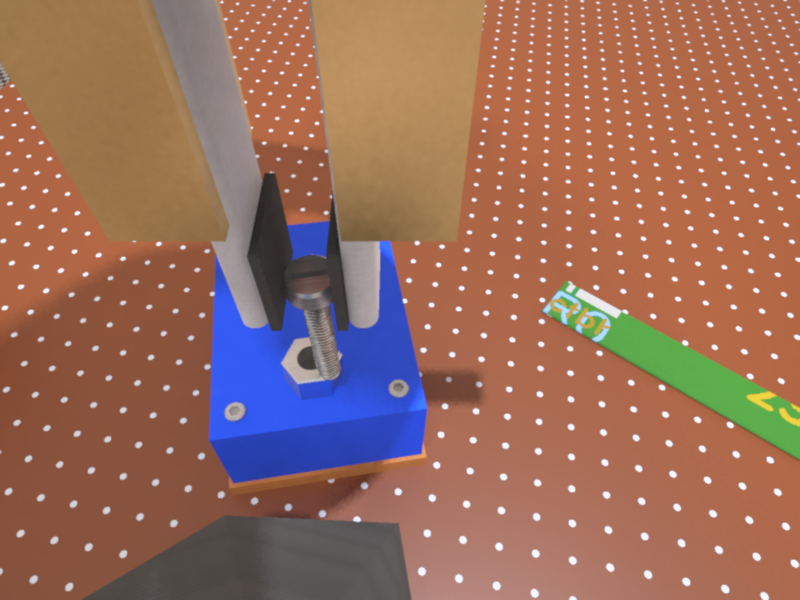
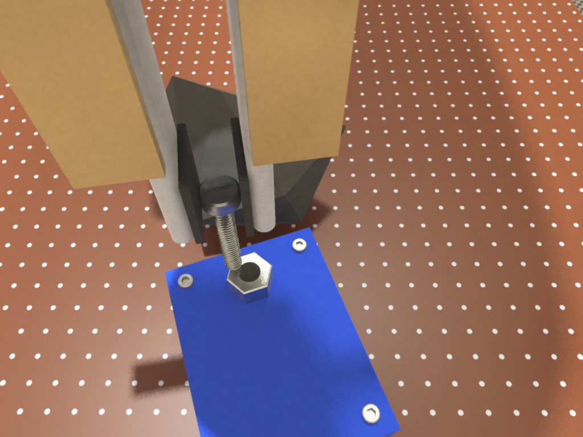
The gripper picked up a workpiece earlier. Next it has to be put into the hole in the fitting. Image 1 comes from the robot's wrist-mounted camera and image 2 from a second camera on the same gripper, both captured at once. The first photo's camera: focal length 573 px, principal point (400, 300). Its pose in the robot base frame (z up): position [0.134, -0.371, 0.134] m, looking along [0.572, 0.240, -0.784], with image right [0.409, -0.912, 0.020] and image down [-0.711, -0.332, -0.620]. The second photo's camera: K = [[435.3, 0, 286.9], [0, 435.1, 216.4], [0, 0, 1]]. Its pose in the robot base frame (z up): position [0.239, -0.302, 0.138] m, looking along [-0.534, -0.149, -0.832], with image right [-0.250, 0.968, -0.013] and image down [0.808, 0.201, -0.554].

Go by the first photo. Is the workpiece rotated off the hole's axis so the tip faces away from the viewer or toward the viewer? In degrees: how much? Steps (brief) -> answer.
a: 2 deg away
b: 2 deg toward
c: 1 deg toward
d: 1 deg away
If it were straight, the workpiece would be seen about 32° from end-on
It's seen about 30° from end-on
Its rear end leans 32 - 30 = 2° toward the viewer, so its tip points away from the viewer
Answer: a
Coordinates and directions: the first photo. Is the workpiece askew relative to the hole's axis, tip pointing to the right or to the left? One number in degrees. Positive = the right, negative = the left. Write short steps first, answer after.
Tip at (329, 370)
30 mm back along its center line: (311, 285)
If it were straight, that would be at (315, 280)
The difference has a component of 4.9 px to the left
At about 5.85 px/mm, that's 4.9 / 5.85 = 0.8 mm
Its rear end leans asin(0.8 / 30) = 2° that way, so its tip points to the right
Answer: +2
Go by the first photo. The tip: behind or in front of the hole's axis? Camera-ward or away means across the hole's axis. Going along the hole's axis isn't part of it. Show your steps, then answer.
The first photo: tip at (329, 370), hole at (311, 357)
The second photo: tip at (233, 263), hole at (249, 271)
Let g be the gap along the axis, d the offset away from the first photo's camera, and s the offset to the right in the first photo
s ≈ 3.3 mm
In the first photo it looks -3.5 mm out along the axis: 0.55 g + 0.84 d - 0.02 s = -3.5
In the second photo it looks 3.3 mm out along the axis: 0.45 g - 0.88 d - 0.16 s = 3.3
Solving: g = 0.2 mm, d = -4.2 mm
Answer: In front
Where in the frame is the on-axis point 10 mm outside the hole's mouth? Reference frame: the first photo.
(306, 331)
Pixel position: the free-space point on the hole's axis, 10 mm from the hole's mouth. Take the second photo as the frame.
(246, 254)
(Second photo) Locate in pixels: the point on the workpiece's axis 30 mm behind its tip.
(220, 197)
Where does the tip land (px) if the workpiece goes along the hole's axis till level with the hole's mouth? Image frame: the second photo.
(233, 263)
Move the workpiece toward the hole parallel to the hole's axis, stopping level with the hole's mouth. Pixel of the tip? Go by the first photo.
(329, 371)
